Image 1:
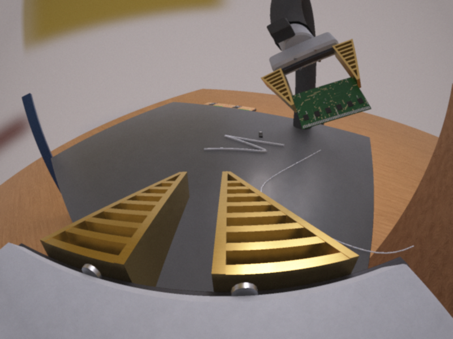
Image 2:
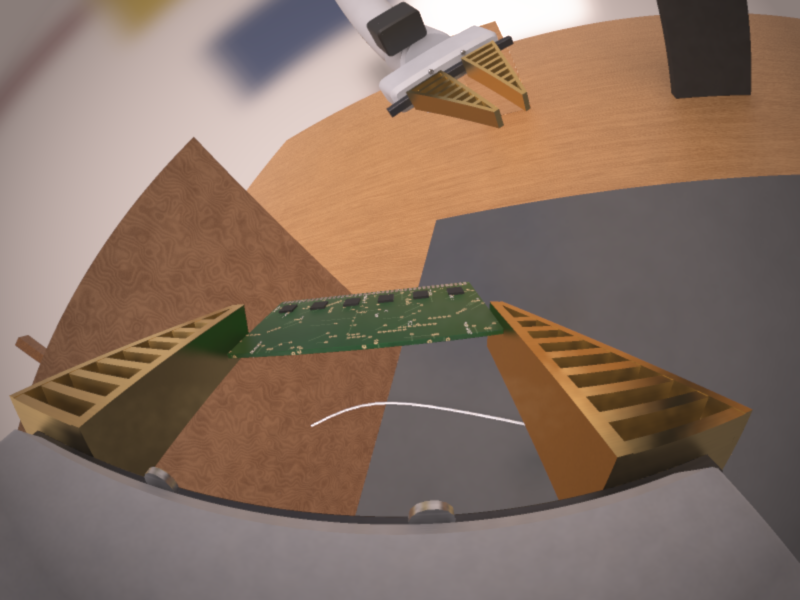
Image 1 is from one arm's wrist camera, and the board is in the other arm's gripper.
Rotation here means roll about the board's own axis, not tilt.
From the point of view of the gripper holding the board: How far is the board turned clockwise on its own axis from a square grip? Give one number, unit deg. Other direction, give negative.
-6
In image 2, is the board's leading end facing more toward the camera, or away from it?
Away
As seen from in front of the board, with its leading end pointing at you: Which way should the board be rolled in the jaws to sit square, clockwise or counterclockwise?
Counterclockwise
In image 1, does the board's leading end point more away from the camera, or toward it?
Toward
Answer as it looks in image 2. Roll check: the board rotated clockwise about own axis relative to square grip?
No
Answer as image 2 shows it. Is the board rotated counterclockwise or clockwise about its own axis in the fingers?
Counterclockwise
